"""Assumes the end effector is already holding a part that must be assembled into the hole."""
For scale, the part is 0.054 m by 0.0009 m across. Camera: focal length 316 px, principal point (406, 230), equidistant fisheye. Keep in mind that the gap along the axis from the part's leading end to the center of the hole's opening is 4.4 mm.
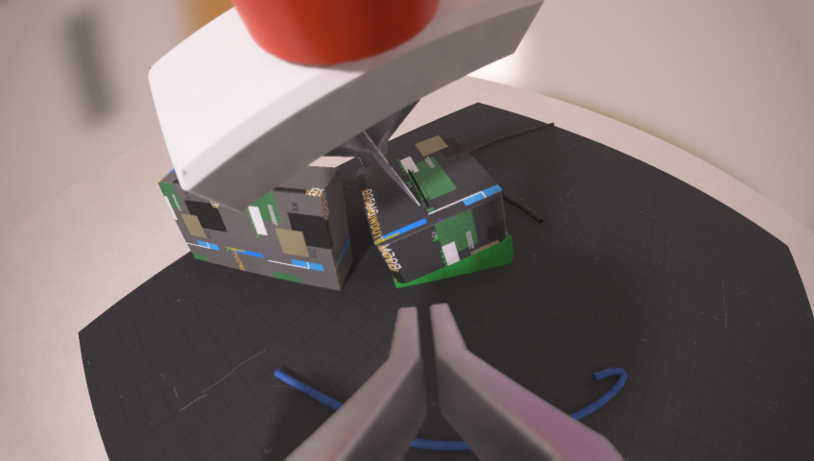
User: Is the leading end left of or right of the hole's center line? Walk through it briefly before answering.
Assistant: Leading end at (401, 187), hole at (417, 186)
Gap along the axis ≈ 4.4 mm
Pushed straight in, it lands at (403, 191)
Its miss has a component of 15.1 px left
Scale that way ≈ 1.32 px/mm
Offset = 15.1 / 1.32 = 11.4 mm
=> left

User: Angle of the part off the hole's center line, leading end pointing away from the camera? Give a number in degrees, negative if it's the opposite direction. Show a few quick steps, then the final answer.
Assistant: Leading end at (401, 187)
50 mm back along its center line: (366, 141)
If it were straight, that would be at (378, 130)
The difference has a component of 4.0 px closer to the camera
At about 0.63 px/mm, that's 4.0 / 0.63 = 6.3 mm
Its back end leans asin(6.3 / 50) = 7° that way, so its leading end points farther from the camera
=> +7

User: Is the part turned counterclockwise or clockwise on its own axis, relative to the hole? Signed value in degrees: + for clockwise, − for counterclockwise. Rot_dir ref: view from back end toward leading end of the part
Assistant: -13

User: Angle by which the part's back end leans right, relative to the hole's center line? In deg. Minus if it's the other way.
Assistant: -11

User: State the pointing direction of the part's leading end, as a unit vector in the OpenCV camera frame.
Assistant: [0.45, 0.50, 0.74]
